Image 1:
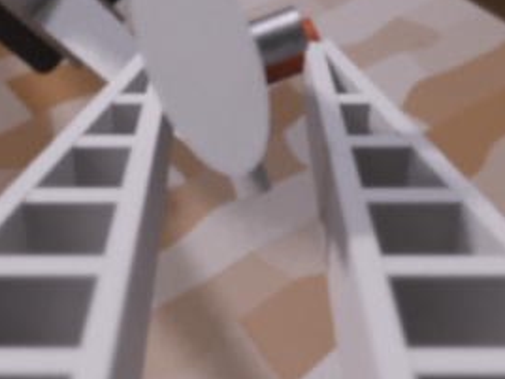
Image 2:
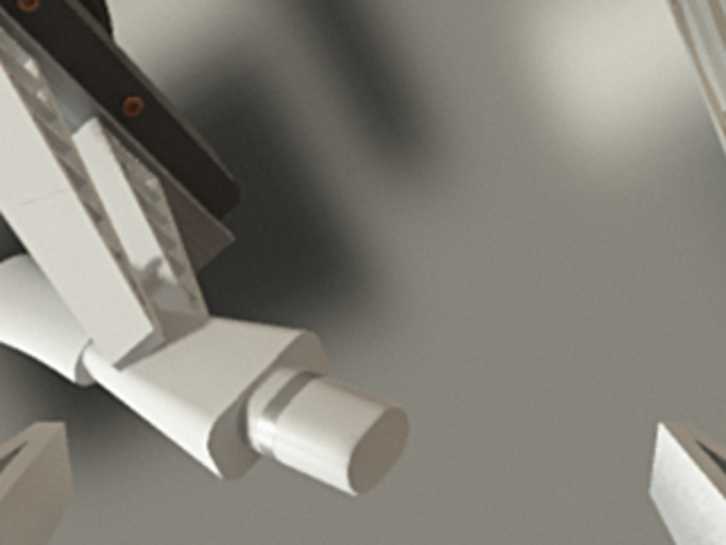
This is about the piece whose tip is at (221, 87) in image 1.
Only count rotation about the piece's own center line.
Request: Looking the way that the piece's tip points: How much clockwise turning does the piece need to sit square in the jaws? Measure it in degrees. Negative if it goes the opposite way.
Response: 21
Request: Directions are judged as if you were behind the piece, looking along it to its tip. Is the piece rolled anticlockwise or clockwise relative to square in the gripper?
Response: Anticlockwise
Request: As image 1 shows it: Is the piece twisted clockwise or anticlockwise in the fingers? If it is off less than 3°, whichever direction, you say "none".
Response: Anticlockwise
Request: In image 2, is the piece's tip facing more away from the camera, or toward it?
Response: Toward
